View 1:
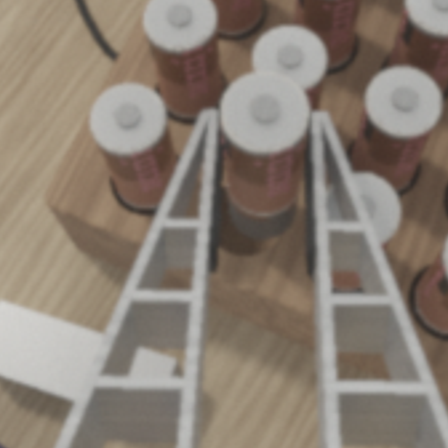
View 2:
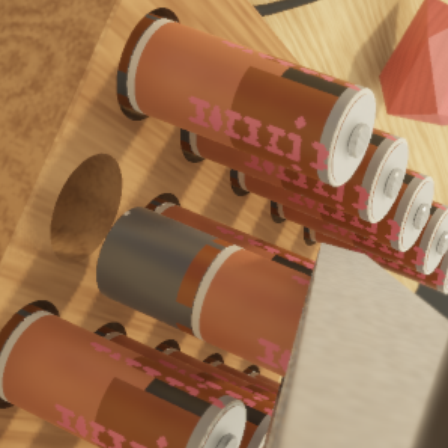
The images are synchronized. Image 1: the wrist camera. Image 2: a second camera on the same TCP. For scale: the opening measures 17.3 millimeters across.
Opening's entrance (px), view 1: [245, 217]
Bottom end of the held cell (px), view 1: [263, 207]
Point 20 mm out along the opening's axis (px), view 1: [243, 187]
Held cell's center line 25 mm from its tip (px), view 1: [263, 165]
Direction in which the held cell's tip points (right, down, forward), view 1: [0.00, 0.39, 0.92]
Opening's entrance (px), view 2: [87, 209]
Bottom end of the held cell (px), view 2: [123, 251]
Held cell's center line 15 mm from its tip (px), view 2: [209, 288]
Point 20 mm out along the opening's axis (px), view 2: [201, 256]
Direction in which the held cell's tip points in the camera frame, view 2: [-0.88, -0.37, 0.31]
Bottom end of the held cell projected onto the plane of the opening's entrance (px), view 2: [82, 233]
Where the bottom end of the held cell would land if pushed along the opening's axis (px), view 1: [263, 217]
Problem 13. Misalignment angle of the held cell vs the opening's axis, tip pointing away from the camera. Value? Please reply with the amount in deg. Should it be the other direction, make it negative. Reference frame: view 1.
0
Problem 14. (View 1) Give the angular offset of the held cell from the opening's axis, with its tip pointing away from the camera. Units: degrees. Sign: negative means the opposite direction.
0
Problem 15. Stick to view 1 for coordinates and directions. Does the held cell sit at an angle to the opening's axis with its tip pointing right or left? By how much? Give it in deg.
0°
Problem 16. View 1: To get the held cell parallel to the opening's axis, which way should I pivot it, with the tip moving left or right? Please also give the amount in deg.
0°
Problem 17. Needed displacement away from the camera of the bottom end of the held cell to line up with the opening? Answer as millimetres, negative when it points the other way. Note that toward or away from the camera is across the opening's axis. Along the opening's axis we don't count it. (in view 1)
0.1
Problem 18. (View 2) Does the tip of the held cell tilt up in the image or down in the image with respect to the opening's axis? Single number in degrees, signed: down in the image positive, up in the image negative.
0
